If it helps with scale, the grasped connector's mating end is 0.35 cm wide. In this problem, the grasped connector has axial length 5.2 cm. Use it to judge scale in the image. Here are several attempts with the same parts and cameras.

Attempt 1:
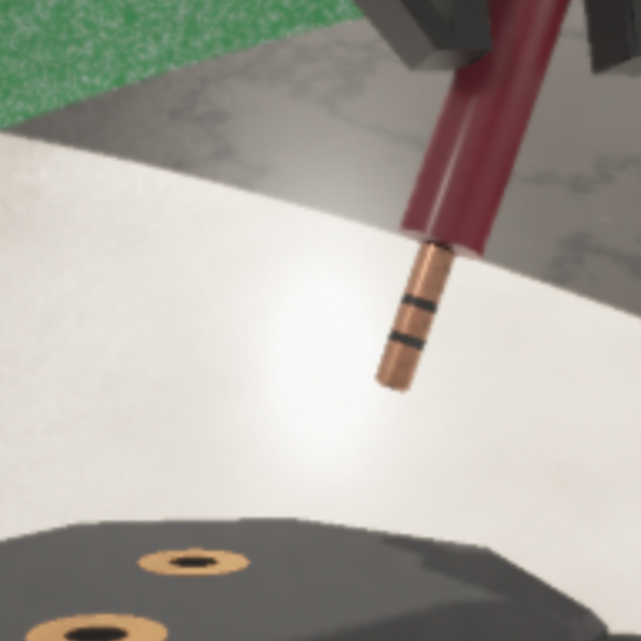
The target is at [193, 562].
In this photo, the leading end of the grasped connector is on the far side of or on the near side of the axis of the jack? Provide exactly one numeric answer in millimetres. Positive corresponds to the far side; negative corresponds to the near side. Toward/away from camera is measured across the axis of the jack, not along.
17
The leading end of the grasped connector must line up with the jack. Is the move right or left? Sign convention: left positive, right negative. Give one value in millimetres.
16

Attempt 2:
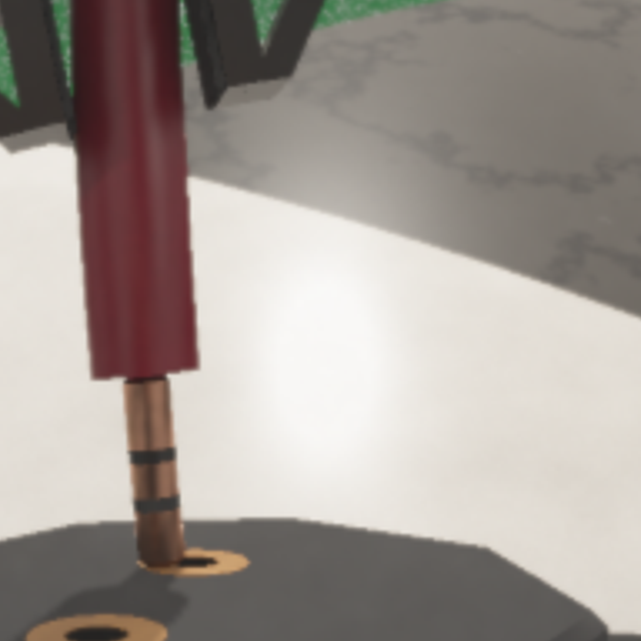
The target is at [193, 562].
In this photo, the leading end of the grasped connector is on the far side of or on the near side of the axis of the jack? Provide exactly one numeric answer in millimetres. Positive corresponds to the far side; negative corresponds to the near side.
-2
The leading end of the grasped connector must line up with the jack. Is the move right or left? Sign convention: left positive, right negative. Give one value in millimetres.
-2

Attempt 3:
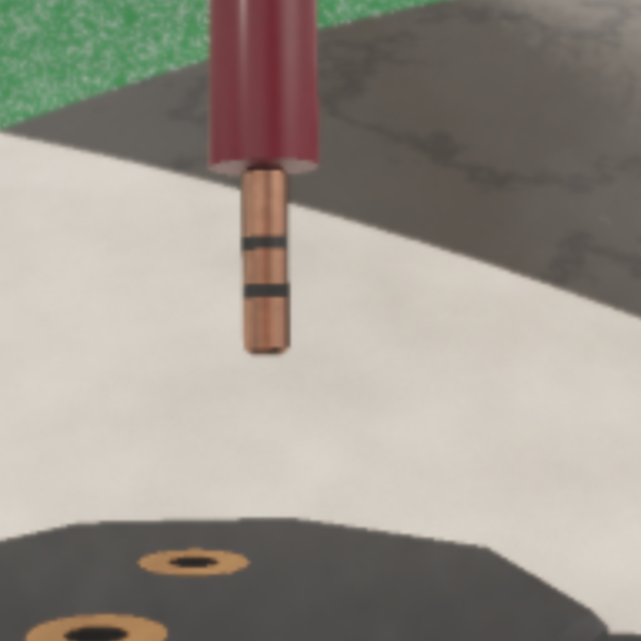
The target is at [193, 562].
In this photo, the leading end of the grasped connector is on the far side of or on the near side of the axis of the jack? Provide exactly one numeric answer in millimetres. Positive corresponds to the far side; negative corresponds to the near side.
0
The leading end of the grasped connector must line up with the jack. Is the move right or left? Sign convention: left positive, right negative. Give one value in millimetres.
5

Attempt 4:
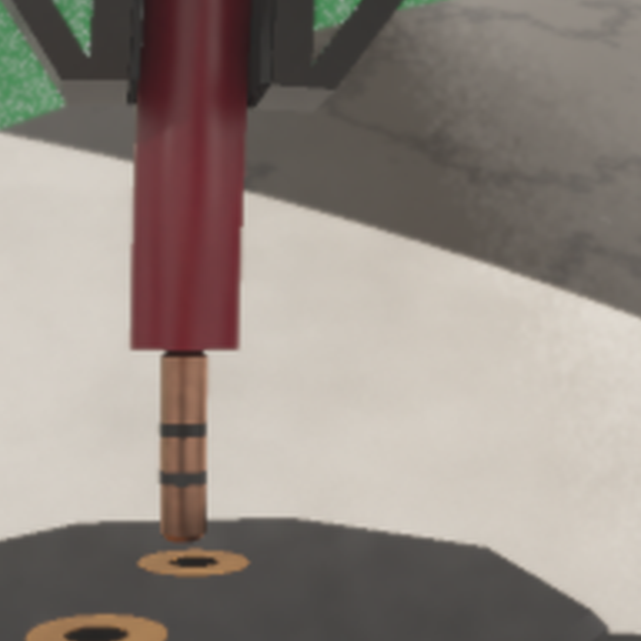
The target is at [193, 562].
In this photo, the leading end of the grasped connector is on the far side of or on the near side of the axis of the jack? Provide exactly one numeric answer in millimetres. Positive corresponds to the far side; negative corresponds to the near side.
-1
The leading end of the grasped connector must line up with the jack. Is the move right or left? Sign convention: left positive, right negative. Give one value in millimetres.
-1

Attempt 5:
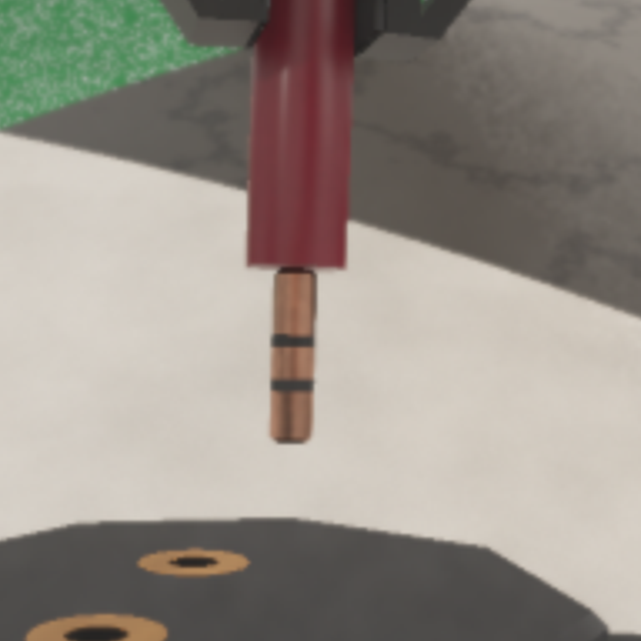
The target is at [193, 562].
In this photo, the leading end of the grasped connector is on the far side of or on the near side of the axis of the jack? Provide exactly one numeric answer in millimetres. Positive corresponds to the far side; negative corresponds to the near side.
6
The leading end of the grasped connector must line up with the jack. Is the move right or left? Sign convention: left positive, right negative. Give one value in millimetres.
7

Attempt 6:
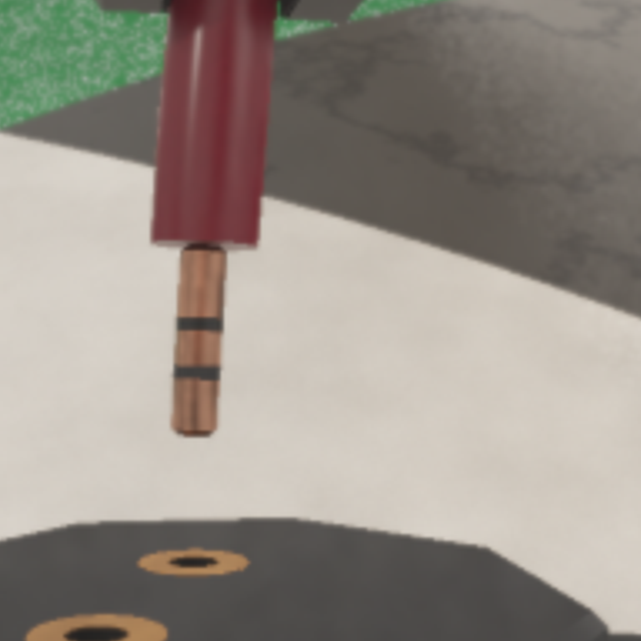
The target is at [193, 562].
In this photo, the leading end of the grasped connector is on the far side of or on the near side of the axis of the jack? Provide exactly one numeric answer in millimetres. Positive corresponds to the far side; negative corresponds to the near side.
0
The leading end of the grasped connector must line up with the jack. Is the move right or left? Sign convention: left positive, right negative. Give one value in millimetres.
0

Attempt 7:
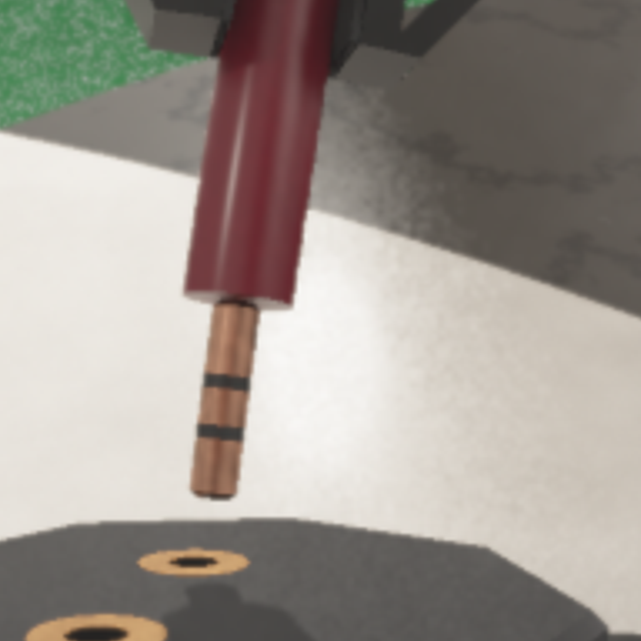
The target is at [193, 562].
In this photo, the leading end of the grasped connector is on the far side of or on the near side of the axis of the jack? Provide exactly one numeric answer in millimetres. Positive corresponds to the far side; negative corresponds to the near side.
-4
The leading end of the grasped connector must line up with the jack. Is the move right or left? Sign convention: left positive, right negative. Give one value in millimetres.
1

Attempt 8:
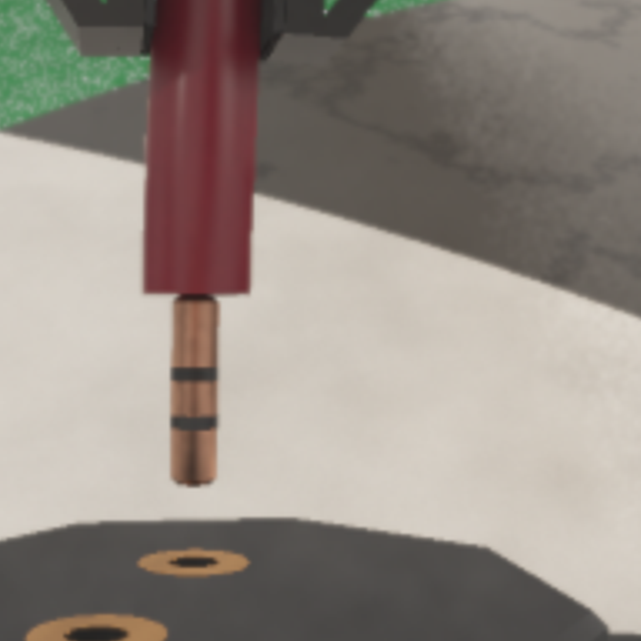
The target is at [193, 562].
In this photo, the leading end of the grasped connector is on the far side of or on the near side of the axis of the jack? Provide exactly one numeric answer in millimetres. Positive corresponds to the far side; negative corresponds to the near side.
0
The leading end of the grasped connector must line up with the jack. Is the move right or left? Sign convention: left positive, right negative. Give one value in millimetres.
0
